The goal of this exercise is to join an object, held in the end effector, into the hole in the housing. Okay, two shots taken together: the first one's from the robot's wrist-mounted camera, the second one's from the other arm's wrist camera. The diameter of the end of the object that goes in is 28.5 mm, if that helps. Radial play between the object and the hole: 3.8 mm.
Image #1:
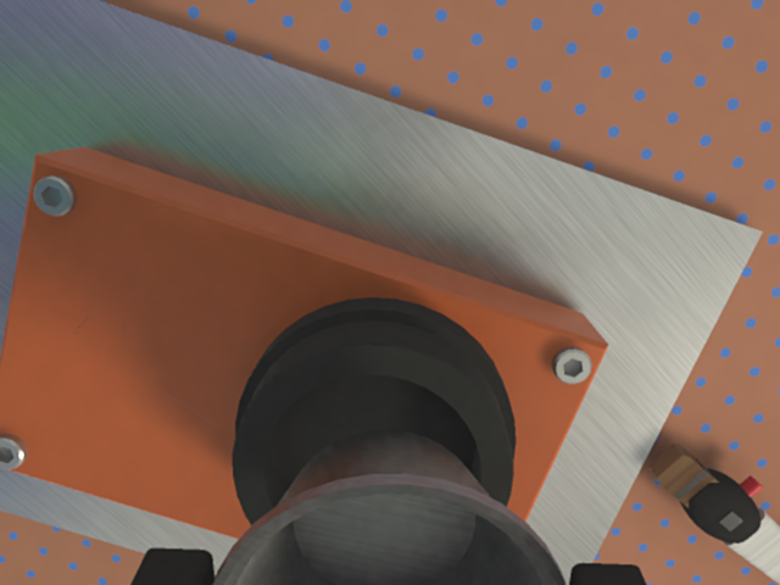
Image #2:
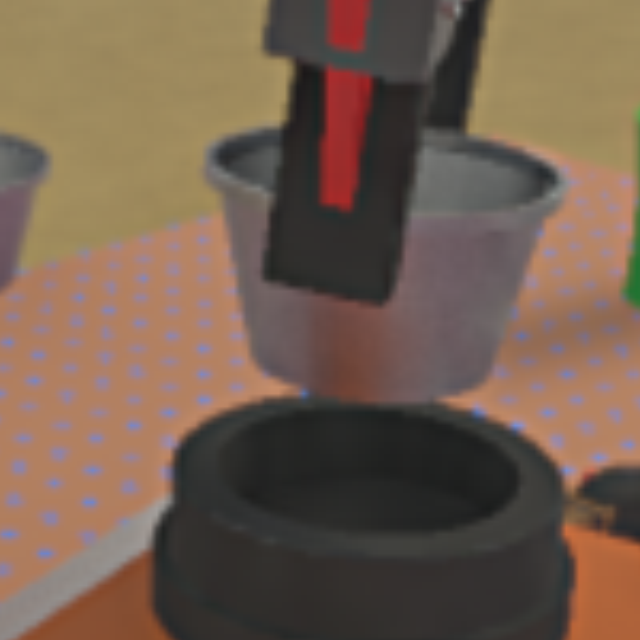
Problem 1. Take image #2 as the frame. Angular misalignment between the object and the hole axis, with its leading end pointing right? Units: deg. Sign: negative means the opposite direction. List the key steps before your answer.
Leading end at (370, 360)
10 mm back along its center line: (376, 279)
If it were straight, that would be at (375, 280)
The difference has a component of 0.9 px right
At about 8.62 px/mm, that's 0.9 / 8.62 = 0.1 mm
Its back end leans asin(0.1 / 10) = 1° that way, so its leading end points left
So: -1

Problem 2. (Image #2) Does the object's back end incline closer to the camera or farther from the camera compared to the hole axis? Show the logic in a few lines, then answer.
If it were straight, the object would be seen about 68° from end-on
It's seen about 71° from end-on
Its back end leans 71 - 68 = 3° farther from the camera, so its leading end points closer to the camera
So: farther

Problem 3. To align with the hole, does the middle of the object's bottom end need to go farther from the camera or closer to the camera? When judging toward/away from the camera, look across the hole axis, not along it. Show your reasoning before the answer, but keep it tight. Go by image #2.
Image #2: leading end at (370, 360), hole at (368, 467)
Image #1: leading end at (384, 516), hole at (371, 475)
Let g be the gap along the axis, d the offset away from image #2's camera, and s the offset to the right in image #2
s ≈ -0.6 mm
In image #2 it looks 12.5 mm out along the axis: 0.91 g + 0.42 d = 12.5
In image #1 it looks 2.3 mm across the axis (right is positive): 0.98 d + 0.21 s = 2.3
Solving: g = 12.6 mm, d = 2.5 mm
So: closer

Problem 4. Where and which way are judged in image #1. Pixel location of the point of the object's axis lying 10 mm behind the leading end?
(386, 563)

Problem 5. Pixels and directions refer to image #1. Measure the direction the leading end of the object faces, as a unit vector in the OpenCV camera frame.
[-0.02, -0.29, 0.96]

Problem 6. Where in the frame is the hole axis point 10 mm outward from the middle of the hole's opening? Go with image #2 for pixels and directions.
(373, 389)

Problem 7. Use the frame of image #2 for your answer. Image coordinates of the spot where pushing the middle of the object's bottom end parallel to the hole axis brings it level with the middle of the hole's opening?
(363, 458)

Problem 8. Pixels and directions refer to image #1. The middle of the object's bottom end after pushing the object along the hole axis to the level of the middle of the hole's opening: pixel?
(386, 470)

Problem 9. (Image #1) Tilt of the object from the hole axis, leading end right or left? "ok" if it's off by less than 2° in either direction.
left
